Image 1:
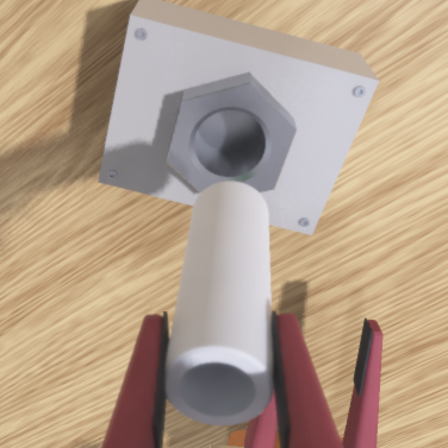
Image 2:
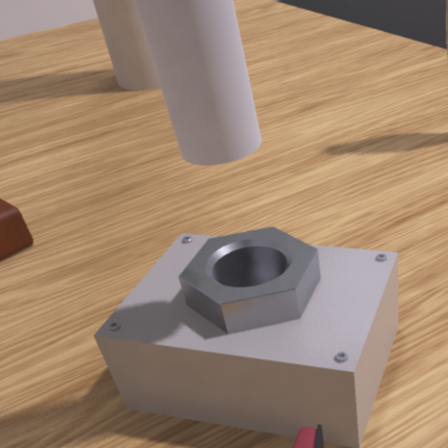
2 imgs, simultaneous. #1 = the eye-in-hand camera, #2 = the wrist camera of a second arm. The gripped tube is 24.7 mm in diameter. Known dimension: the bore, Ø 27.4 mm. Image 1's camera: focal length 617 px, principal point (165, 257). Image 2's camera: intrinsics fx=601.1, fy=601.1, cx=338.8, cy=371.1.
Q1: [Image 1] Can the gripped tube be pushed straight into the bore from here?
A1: No. Tilt the gripped tube's rear end 2° to the right, pivoting on its tip. Shift the gripped tube 5.1 mm nearer to the camera. Then slide it straight in.
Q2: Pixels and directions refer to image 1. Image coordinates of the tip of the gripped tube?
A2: (230, 215)
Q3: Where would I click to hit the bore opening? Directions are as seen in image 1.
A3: (229, 146)
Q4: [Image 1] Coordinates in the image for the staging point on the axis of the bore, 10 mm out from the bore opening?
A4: (230, 157)
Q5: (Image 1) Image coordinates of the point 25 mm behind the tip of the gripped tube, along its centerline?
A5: (226, 257)
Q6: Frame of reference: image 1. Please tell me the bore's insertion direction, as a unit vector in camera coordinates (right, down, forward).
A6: [0.08, -0.54, 0.84]
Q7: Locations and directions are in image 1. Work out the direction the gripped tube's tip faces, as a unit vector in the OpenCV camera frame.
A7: [0.12, -0.56, 0.82]
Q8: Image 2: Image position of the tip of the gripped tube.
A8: (221, 146)
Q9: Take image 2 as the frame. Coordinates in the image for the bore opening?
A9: (248, 261)
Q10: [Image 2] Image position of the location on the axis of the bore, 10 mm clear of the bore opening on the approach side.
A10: (244, 237)
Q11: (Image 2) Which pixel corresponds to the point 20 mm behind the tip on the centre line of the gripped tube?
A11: (204, 77)
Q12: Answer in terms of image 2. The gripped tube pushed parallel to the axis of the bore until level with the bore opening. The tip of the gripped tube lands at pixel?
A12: (247, 269)
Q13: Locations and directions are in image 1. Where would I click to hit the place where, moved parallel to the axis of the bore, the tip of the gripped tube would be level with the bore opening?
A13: (229, 159)
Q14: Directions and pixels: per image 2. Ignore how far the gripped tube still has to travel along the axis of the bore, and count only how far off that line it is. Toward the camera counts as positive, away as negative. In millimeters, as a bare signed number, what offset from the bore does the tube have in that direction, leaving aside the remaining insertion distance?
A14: 5.0
